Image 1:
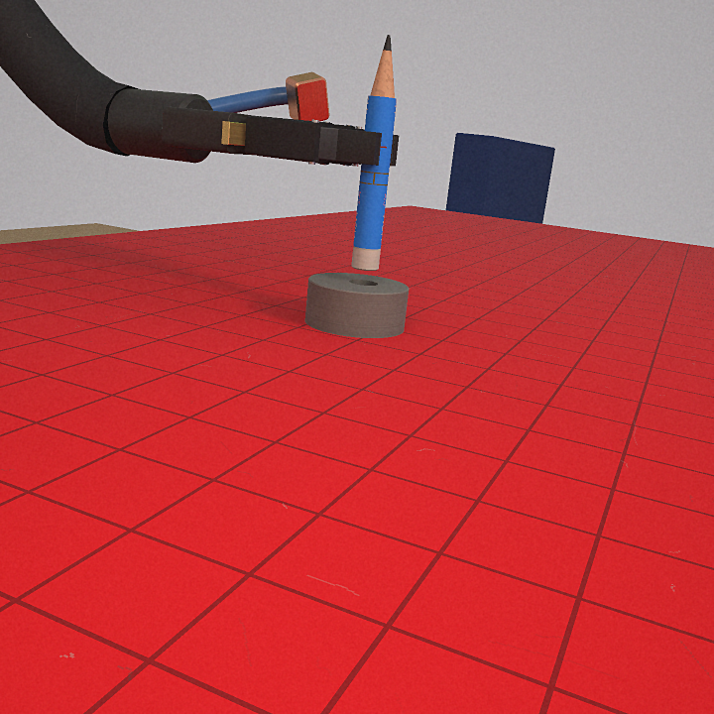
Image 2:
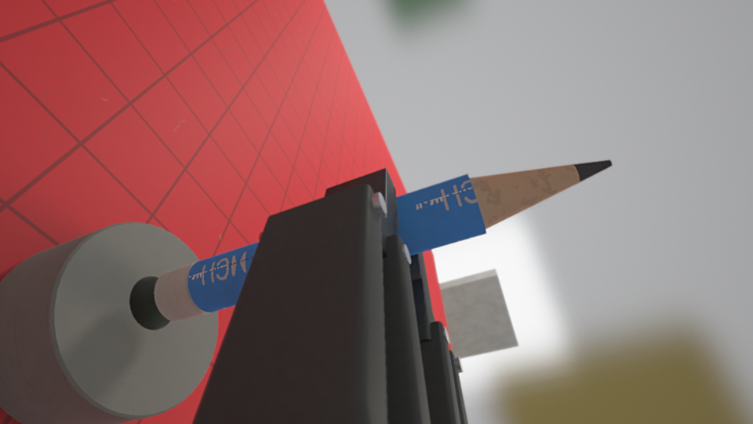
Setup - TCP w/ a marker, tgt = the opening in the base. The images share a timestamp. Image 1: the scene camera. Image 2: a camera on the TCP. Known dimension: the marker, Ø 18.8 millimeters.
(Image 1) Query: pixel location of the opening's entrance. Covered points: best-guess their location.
(363, 282)
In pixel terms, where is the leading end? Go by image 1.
(364, 268)
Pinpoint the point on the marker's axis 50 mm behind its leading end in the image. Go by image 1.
(372, 194)
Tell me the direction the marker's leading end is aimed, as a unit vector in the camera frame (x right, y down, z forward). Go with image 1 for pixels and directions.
[-0.10, 0.95, 0.28]
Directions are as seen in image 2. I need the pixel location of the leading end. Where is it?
(173, 296)
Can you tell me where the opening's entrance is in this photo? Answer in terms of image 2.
(153, 302)
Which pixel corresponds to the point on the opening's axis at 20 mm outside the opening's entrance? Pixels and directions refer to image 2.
(198, 288)
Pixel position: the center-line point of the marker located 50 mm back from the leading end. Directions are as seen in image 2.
(294, 259)
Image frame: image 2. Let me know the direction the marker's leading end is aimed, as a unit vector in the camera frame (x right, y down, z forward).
[-0.93, 0.30, 0.22]
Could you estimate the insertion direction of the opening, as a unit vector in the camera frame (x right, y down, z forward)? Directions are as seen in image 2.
[-0.93, 0.30, 0.22]
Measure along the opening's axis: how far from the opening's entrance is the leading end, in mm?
9.8 mm
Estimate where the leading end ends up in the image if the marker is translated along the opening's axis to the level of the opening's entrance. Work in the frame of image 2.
(152, 302)
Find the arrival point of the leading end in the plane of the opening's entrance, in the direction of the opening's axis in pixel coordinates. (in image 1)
(363, 282)
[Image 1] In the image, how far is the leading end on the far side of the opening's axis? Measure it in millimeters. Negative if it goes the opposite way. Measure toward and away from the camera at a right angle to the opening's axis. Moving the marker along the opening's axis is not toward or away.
0.6
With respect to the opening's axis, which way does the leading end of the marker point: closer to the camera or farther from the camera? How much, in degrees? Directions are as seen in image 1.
0°
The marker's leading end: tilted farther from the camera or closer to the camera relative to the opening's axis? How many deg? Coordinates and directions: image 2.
0°
